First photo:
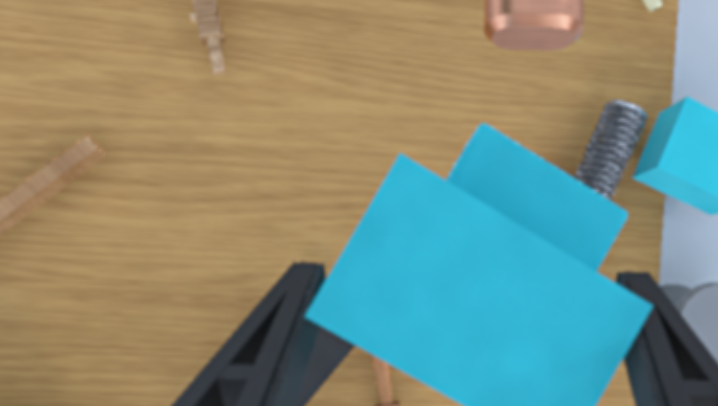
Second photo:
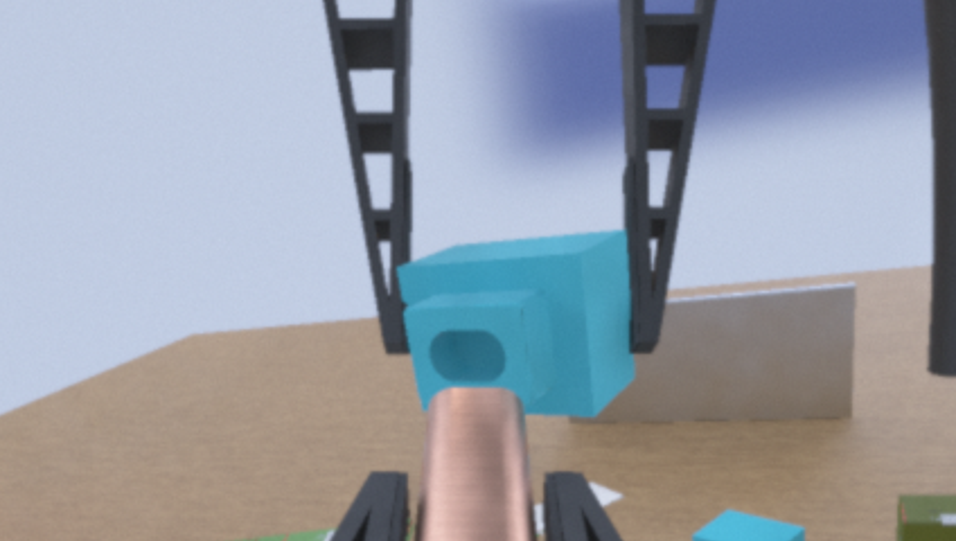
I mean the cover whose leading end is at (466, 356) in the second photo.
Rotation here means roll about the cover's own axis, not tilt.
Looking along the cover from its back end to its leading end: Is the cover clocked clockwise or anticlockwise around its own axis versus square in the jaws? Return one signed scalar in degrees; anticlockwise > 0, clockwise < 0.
-9.5
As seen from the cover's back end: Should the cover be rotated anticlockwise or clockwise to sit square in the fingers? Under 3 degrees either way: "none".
anticlockwise
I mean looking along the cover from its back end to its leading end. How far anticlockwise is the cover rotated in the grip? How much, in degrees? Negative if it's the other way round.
-9.5
